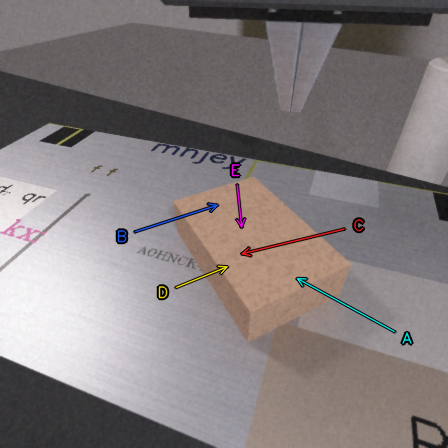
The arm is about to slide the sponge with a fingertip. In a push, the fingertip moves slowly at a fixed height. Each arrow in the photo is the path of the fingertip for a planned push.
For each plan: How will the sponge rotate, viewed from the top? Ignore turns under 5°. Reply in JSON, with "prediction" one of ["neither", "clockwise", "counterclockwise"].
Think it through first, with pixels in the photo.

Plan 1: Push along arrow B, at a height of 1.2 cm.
Center of mass: (251, 245)
Path: (134, 231) to (217, 205)
Looking along the push, its line passes 4.5 cm left of the center of mass.
Pushing on the left turns it clockwise.
Answer: {"prediction": "clockwise"}
